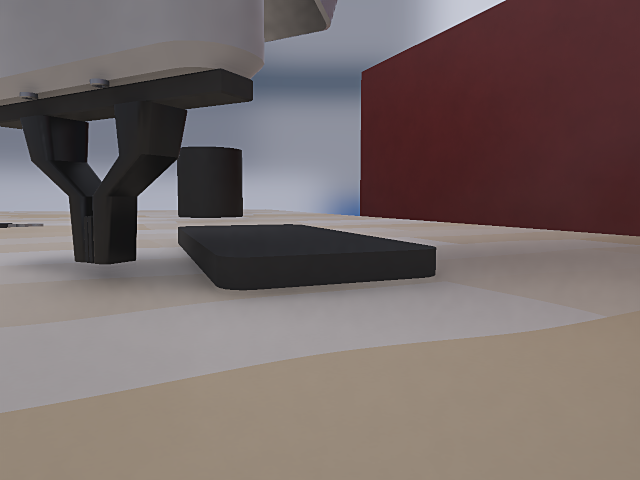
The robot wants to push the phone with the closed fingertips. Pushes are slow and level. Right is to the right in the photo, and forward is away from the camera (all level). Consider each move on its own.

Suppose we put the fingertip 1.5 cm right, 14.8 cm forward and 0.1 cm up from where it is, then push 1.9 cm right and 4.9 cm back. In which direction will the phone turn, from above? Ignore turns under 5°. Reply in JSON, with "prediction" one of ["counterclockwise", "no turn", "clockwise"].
{"prediction": "no turn"}

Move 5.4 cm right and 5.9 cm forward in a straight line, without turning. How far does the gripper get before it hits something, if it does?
About 2.4 cm

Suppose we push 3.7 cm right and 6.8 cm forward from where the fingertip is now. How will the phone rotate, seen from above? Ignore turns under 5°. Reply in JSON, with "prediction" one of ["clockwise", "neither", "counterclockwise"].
{"prediction": "clockwise"}

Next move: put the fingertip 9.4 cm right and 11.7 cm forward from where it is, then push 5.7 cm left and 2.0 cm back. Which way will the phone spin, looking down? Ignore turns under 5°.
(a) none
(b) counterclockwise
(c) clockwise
b

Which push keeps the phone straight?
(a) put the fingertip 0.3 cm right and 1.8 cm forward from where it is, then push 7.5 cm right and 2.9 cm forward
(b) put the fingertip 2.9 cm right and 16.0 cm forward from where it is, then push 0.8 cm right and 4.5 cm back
(b)

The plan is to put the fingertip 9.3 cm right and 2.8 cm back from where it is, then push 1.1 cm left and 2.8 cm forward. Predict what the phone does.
It slides along with almost no turn.

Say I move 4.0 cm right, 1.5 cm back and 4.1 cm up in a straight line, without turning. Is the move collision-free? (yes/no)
yes

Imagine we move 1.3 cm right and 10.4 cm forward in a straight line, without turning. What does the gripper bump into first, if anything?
The phone
